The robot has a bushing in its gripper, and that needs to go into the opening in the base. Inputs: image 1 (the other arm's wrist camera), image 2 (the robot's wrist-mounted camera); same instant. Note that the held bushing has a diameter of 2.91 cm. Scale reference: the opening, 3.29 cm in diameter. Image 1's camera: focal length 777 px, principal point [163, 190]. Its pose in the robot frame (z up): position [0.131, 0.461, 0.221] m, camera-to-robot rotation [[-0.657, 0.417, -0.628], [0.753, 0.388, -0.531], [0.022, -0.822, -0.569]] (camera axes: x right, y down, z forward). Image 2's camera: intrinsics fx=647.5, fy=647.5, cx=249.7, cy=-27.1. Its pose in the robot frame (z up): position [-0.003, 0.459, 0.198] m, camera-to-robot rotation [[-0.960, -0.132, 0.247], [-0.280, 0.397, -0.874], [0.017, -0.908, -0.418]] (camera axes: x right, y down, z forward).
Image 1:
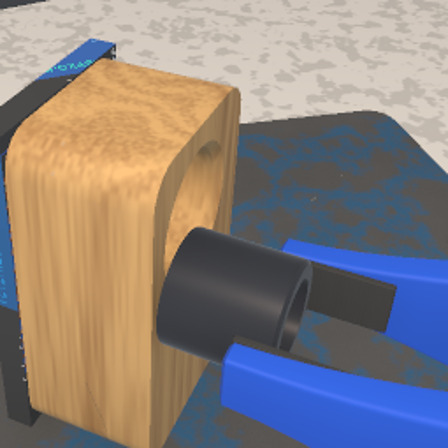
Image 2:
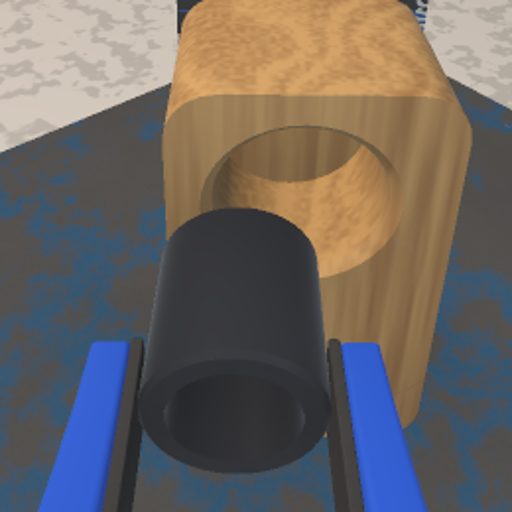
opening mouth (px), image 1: [195, 215]
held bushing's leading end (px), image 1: [182, 285]
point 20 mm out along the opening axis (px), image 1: [275, 237]
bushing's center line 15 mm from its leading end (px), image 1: [241, 304]
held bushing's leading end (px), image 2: [239, 266]
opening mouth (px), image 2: [301, 207]
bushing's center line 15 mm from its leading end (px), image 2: [236, 341]
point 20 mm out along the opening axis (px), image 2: [312, 305]
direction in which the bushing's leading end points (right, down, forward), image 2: [0.01, -0.42, 0.91]
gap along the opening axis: 2 mm
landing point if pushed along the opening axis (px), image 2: [239, 258]
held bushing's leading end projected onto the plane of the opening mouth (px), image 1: [175, 282]

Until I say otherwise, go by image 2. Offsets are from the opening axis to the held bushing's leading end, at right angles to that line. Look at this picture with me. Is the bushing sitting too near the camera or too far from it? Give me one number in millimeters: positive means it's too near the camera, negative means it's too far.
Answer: -12 mm

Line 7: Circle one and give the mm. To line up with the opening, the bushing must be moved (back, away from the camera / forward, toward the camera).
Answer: Forward, toward the camera, 12 mm

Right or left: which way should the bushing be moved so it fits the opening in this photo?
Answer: right
